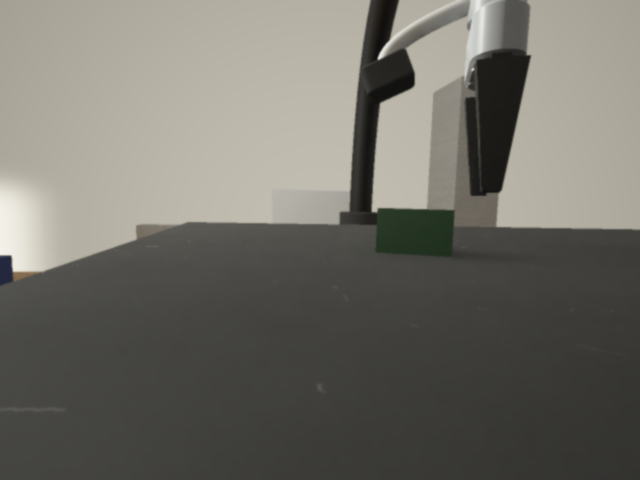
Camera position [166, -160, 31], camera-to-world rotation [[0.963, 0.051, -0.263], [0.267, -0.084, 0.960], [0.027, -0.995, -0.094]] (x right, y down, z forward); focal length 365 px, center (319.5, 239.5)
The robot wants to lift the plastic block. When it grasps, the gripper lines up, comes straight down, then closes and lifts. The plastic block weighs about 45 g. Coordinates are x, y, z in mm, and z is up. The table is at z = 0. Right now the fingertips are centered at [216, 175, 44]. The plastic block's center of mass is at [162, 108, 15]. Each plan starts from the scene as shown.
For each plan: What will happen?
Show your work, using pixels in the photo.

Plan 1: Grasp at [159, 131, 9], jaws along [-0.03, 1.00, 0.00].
Open fingertips: [411, 240] and [410, 233]
Their height above the table: 9 mm
Way in: a finger hits the plastic block at [422, 209].
Answer: A finger hits the plastic block on the way in.

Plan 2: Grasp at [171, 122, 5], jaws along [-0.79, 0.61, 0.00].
Open fingertips: [392, 239] and [471, 248]
Their height above the table: 5 mm
Way in: clear.
The fingers overlap it by 26 mm from their tips.
They meet a corner or a slope.
That's too steep for friction to hold.
Answer: It slips out as the fingers close.

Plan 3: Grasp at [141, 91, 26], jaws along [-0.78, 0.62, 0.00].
Open fingertips: [349, 213] and [424, 216]
Their height above the table: 26 mm
Way in: clear.
The fingers overlap it by 5 mm from their tips.
They meet a corner or a slope.
That's too steep for friction to hold.
Answer: It slips out as the fingers close.

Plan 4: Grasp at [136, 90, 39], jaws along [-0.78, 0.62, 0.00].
Open fingertips: [344, 195] and [418, 195]
Their height above the table: 39 mm
Way in: clear.
Between the pads: nothing. They close 8 mm short of it.
Answer: The fingers miss it, and close on air.

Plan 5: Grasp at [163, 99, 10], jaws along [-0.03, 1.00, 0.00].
Open fingertips: [416, 244] and [414, 235]
Their height above the table: 10 mm
Way in: clear.
The fingers overlap it by 21 mm from their tips.
Width at the pads: 32 mm
Once gripped, the pads press on it head-on.
Weight: about 45 g
Center of mass: [414, 230], 1 mm horizontally from the middle of where it's gripped
The pads can hold that.
Answer: It's held firmly, and lifts cleanly.
